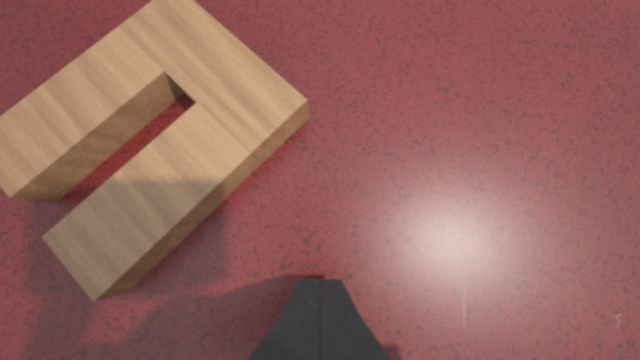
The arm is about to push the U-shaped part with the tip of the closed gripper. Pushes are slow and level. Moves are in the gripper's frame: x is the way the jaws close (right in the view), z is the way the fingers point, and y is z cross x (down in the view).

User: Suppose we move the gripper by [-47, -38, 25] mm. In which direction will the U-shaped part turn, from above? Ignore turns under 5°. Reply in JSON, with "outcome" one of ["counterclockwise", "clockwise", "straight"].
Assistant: {"outcome": "straight"}

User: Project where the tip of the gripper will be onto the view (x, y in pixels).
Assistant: [191, 156]

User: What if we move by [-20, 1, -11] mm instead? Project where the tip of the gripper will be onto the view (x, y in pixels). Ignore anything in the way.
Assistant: [252, 320]
